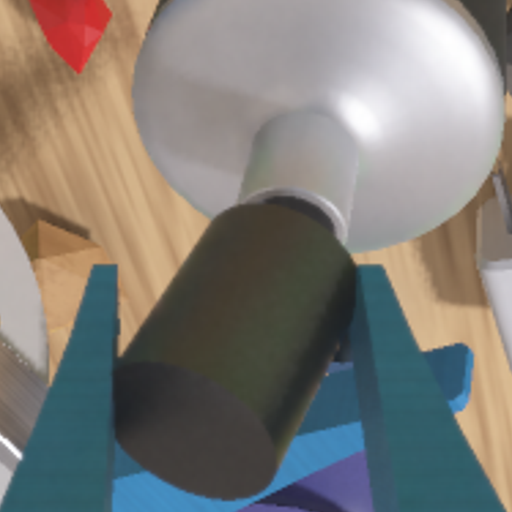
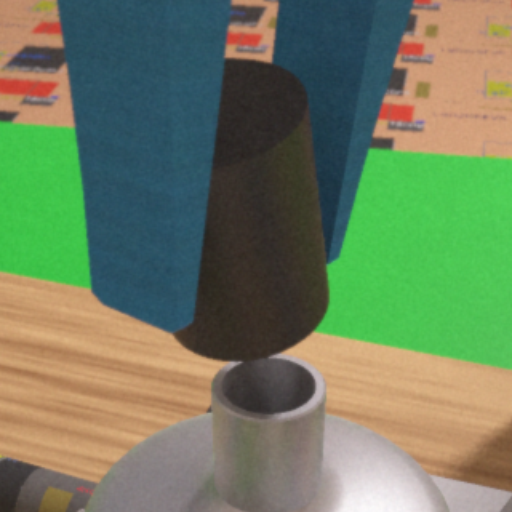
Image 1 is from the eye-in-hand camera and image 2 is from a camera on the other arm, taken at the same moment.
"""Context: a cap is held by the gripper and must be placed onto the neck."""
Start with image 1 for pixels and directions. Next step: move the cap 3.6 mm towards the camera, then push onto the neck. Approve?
No. That move goes the wrong way. Tilt the cap's rear end 13° right, pivoting on its leading end. Shift the cap 3.6 mm away from the camera. Then push it straight on.

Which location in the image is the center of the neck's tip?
(288, 231)

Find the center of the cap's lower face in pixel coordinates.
(280, 269)

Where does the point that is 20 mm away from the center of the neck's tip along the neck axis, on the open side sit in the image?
(264, 345)

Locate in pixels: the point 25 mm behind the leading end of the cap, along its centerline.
(195, 417)

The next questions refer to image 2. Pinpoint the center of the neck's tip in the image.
(268, 384)

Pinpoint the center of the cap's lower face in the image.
(247, 303)

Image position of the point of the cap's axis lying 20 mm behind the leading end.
(221, 169)

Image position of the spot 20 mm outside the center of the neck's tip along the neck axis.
(270, 246)

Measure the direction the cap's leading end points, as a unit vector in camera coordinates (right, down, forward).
[0.15, 0.65, 0.74]

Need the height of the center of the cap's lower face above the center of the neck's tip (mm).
10.8 mm

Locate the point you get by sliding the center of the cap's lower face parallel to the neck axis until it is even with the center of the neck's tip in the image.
(247, 374)

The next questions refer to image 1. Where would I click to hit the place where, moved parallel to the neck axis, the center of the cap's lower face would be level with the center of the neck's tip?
(292, 211)
